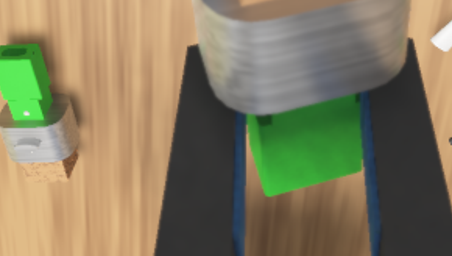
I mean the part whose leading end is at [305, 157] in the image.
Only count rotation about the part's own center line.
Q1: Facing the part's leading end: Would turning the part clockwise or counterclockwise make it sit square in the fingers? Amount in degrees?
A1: Counterclockwise, 15 degrees
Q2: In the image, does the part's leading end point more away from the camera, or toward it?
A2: Away
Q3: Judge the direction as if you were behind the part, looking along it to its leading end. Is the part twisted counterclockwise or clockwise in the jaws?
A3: Counterclockwise
